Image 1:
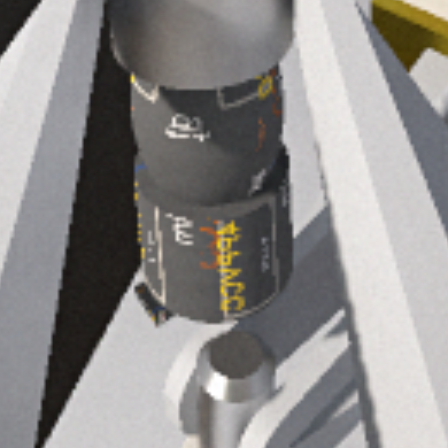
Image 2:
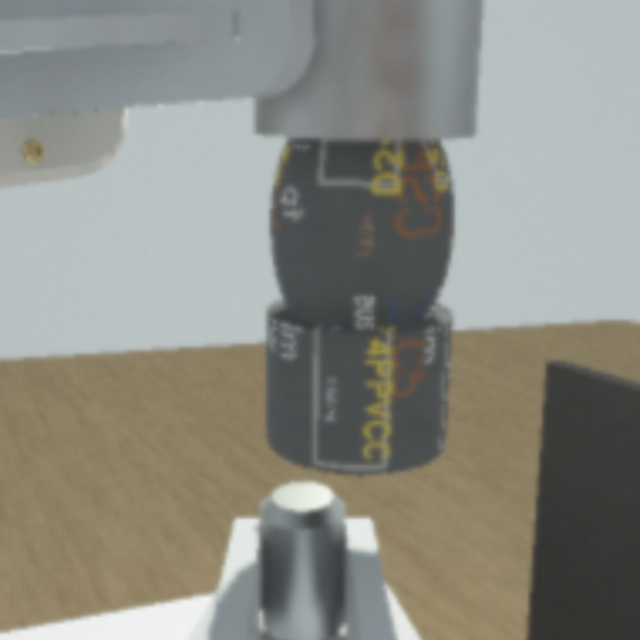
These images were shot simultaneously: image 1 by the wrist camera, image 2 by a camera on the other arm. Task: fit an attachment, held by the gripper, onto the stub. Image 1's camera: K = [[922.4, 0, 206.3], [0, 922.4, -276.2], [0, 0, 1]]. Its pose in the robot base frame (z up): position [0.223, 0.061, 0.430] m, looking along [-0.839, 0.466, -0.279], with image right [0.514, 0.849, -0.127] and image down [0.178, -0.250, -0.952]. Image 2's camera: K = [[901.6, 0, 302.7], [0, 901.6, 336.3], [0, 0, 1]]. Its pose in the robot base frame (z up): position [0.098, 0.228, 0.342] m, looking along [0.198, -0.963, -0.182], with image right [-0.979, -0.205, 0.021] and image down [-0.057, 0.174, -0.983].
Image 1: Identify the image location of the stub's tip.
(235, 354)
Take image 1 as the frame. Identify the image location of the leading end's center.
(218, 259)
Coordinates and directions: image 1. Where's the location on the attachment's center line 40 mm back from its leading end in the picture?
(203, 38)
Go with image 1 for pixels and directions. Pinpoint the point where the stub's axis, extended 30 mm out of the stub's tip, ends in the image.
(231, 189)
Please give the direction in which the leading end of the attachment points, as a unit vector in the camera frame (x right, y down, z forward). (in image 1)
[0.06, 0.97, 0.23]
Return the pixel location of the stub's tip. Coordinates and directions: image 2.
(302, 495)
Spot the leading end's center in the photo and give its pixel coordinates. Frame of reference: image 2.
(355, 440)
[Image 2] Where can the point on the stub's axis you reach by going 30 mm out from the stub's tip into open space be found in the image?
(299, 293)
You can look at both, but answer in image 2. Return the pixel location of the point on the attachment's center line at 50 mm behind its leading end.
(366, 58)
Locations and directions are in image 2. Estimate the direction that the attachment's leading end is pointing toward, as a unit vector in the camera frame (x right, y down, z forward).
[-0.01, 0.96, 0.26]
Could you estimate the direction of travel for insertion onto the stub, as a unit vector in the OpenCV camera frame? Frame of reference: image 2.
[0.01, 0.96, 0.29]
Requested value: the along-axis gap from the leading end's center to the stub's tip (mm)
10.1 mm
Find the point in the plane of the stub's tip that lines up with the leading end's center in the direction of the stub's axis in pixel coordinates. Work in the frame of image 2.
(355, 507)
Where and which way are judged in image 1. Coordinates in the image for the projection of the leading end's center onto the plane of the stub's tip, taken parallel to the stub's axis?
(219, 311)
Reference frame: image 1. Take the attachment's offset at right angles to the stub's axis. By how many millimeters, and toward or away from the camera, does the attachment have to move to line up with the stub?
7.9 mm toward the camera.
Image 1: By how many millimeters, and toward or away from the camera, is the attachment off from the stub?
7.9 mm away from the camera.
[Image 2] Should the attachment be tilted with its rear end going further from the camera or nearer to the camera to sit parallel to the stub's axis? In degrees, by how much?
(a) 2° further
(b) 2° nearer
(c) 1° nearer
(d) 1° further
b
